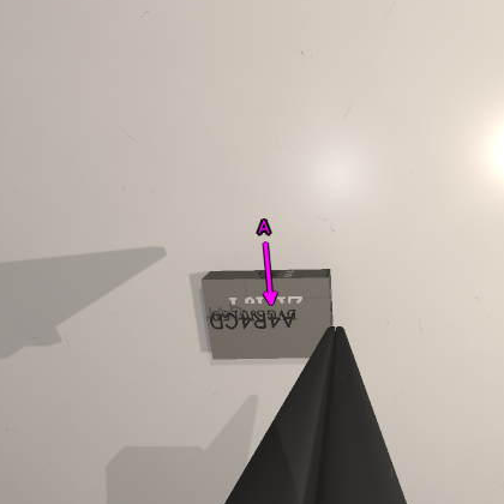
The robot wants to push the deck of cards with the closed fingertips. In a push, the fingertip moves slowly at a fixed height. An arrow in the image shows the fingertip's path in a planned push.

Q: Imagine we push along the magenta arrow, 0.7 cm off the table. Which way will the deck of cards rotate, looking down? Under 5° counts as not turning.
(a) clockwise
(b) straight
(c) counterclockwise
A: b
